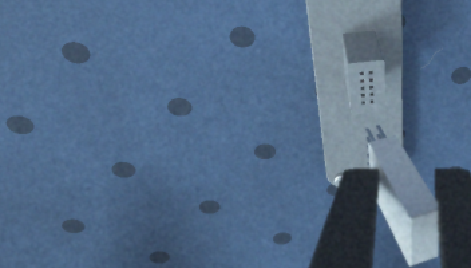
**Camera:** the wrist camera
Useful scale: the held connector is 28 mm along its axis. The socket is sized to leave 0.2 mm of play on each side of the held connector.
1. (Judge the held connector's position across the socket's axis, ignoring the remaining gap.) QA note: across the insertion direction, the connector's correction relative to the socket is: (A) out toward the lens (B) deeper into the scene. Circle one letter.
B

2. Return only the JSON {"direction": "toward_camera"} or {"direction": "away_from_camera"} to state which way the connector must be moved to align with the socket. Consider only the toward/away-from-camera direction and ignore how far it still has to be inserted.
{"direction": "away_from_camera"}

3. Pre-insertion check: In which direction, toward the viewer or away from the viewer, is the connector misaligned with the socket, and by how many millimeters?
Toward the viewer, 8 mm

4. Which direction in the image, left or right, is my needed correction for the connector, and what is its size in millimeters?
Right, 2 mm

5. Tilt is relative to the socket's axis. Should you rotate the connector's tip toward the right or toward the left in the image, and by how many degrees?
Toward the right, 12°
